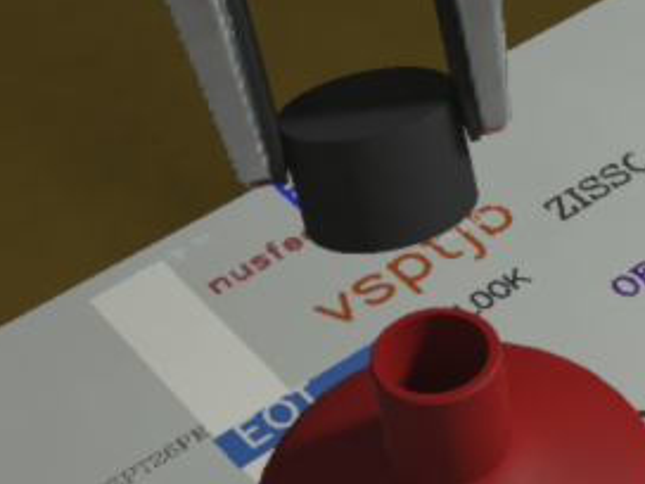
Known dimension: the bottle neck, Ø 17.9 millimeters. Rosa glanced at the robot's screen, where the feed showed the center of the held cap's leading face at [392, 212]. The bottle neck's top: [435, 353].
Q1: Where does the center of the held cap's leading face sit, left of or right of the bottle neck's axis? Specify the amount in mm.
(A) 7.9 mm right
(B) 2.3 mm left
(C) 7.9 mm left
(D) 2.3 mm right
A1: B

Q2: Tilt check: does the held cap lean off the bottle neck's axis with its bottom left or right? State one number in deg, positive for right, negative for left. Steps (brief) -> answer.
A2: Bottom at [392, 212]
10 mm back along its center line: [375, 141]
If it were straight, that would be at [381, 153]
The difference has a component of 4.7 px left
At about 8.13 px/mm, that's 4.7 / 8.13 = 0.6 mm
Its tail end leans asin(0.6 / 10) = 3° that way, so its bottom points right
=> +3

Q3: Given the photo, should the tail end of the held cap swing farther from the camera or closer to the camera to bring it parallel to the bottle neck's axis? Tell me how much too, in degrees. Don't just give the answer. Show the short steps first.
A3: If it were straight, the held cap would be seen about 48° from end-on
It's seen about 66° from end-on
Its tail end leans 66 - 48 = 18° farther from the camera, so its bottom points closer to the camera
=> Closer, 18°

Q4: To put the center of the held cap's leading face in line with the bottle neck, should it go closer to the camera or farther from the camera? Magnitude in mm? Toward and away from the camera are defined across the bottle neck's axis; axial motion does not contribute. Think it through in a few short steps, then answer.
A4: Bottom at [392, 212], bottle neck at [435, 353]
Gap along the axis ≈ 21.4 mm
Pushed straight on, it lands at [413, 328]
Its miss has a component of 28.0 px farther from the camera
Scale that way ≈ 5.34 px/mm
Offset = 28.0 / 5.34 = 5.2 mm
=> Closer, 5.2 mm
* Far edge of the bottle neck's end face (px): [426, 306]
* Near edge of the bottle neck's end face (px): [444, 402]
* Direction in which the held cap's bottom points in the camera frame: [0.16, 0.87, 0.47]
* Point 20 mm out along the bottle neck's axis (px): [417, 245]
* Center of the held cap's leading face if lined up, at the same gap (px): [415, 237]
